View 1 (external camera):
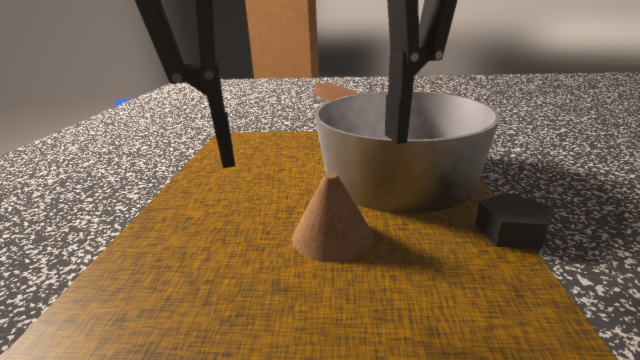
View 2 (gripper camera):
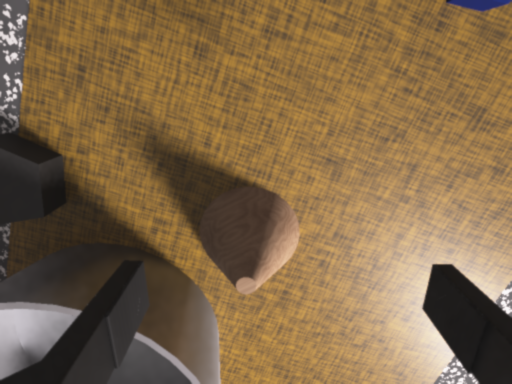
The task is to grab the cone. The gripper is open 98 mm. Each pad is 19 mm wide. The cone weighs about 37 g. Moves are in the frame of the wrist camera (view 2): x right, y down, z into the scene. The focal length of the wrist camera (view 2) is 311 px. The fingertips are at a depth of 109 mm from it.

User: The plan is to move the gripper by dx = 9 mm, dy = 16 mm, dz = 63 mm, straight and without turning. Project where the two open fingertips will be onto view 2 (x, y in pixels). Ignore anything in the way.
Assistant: (203, 278) and (380, 280)

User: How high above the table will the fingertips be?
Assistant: 28 mm

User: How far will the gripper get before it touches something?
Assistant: About 61 mm
